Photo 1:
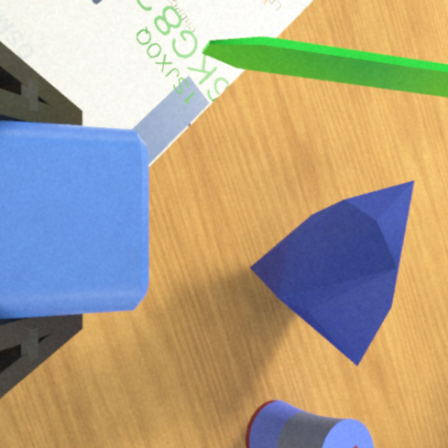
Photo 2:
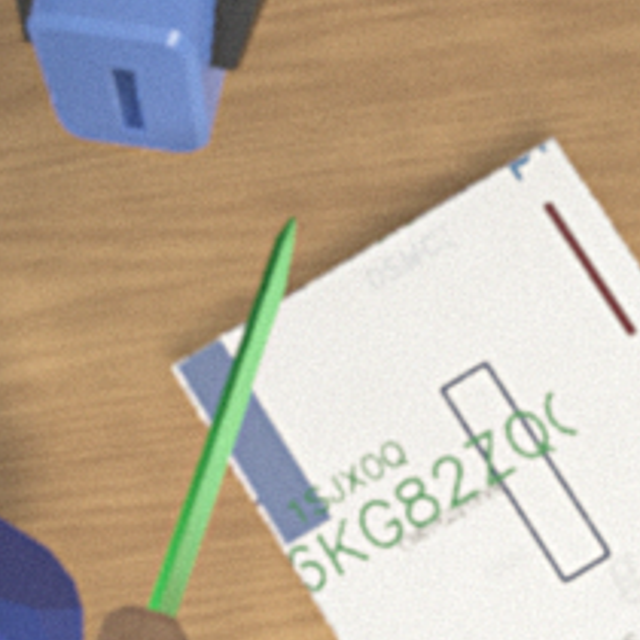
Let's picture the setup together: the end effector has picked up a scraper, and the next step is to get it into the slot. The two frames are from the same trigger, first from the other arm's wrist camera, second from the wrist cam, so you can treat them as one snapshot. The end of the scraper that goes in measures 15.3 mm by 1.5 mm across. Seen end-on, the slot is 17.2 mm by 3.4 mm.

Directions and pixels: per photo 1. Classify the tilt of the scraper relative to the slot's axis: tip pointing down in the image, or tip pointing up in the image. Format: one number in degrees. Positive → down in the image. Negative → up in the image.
-2.5
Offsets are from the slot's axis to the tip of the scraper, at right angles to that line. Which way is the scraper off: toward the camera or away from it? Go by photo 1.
Away from the camera, 5.2 mm.
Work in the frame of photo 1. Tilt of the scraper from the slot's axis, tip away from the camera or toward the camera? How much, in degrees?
Away, 11.5 degrees
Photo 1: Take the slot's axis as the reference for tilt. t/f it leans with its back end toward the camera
true
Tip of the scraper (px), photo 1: (205, 46)
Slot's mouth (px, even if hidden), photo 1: (113, 214)
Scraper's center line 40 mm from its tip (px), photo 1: (410, 76)
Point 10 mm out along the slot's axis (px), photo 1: (171, 214)
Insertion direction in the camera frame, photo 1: [-0.91, 0.00, -0.42]
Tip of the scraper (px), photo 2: (292, 228)
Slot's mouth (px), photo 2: (127, 102)
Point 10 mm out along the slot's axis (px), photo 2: (113, 159)
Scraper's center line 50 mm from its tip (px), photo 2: (194, 516)
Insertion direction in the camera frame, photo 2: [0.21, -0.94, 0.27]
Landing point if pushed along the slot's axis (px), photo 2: (313, 131)
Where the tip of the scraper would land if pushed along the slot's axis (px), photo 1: (112, 35)
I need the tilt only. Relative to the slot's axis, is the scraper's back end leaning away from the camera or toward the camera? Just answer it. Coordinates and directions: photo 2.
Toward
